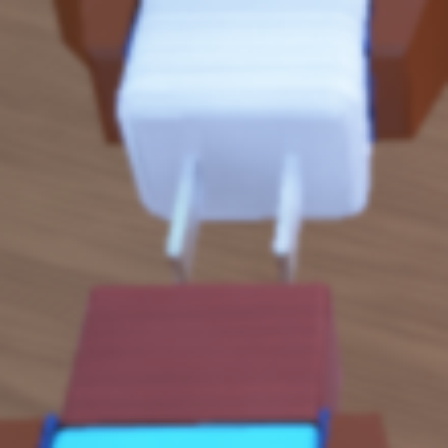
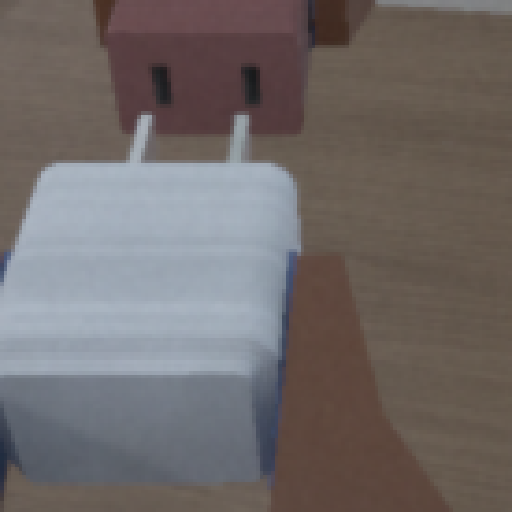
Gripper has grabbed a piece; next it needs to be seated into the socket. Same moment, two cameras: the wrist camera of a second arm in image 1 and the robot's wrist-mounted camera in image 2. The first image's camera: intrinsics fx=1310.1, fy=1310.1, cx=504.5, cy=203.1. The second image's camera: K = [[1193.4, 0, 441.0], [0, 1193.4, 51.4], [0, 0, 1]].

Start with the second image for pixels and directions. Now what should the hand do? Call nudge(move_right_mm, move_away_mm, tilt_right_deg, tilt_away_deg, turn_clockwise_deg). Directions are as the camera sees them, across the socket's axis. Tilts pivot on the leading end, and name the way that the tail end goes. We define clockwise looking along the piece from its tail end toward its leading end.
nudge(0.0, 0.0, 0, 0, 0)
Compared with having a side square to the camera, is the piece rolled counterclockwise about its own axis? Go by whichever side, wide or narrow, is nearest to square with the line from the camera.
yes
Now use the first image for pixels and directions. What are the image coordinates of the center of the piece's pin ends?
(230, 270)
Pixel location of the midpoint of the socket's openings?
(221, 335)
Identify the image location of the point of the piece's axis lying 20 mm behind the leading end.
(247, 153)
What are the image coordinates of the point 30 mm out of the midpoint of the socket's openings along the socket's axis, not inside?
(247, 152)
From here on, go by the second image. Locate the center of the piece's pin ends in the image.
(197, 130)
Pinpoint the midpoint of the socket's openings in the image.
(206, 85)
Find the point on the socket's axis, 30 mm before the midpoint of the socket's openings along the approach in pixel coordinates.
(174, 239)
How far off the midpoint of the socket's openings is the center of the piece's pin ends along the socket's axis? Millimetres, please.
9.8 mm
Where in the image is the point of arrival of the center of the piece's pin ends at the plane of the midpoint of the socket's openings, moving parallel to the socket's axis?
(206, 85)
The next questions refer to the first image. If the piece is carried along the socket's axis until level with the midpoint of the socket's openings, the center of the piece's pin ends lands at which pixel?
(221, 335)
